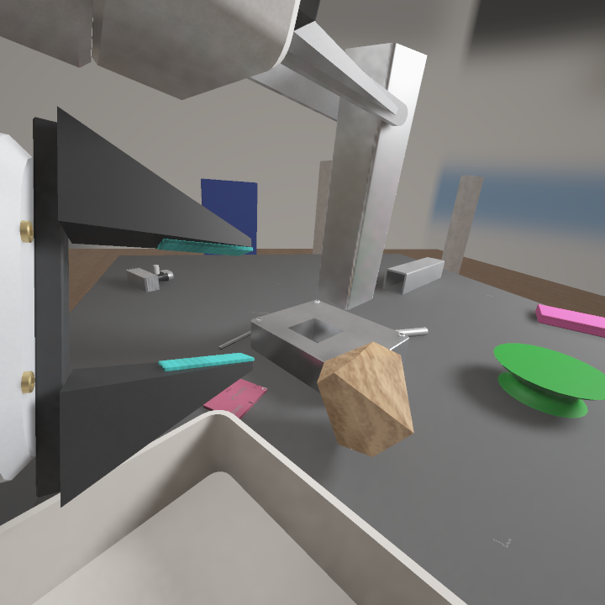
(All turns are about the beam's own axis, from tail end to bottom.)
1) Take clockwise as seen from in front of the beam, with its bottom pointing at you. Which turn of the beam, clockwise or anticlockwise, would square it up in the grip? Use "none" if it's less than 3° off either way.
anticlockwise

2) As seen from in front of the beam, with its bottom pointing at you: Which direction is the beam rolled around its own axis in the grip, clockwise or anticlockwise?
clockwise

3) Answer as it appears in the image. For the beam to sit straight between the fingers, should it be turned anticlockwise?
no
